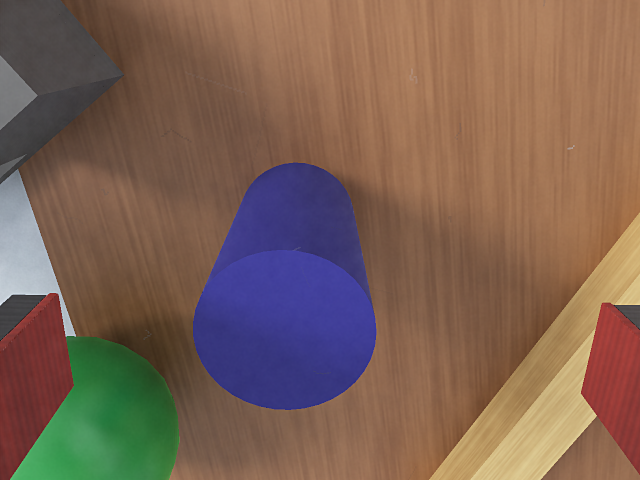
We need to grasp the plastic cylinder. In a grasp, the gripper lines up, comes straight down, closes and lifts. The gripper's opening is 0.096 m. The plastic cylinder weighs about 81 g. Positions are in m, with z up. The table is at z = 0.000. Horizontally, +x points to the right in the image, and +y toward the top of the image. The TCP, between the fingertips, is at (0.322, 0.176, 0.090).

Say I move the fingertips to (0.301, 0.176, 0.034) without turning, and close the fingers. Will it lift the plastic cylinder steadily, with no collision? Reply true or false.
true

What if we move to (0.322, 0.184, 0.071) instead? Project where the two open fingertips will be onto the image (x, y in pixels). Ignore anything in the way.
(100, 262) and (553, 270)

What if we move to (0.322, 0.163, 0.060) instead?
(129, 319) and (522, 325)

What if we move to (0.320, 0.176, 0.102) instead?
(24, 379) and (611, 388)
